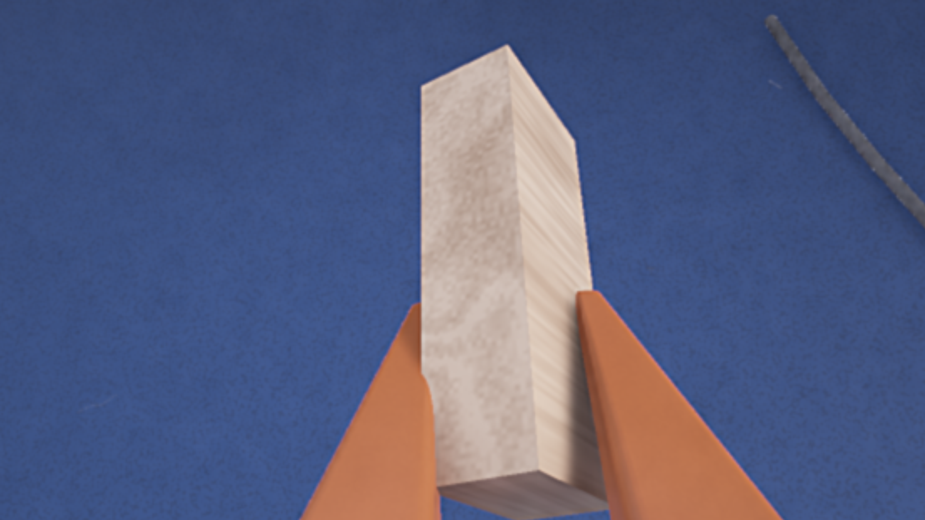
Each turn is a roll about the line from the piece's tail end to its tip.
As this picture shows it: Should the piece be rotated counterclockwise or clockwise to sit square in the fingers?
clockwise
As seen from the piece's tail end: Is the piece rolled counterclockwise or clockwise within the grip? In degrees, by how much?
27.4° counterclockwise
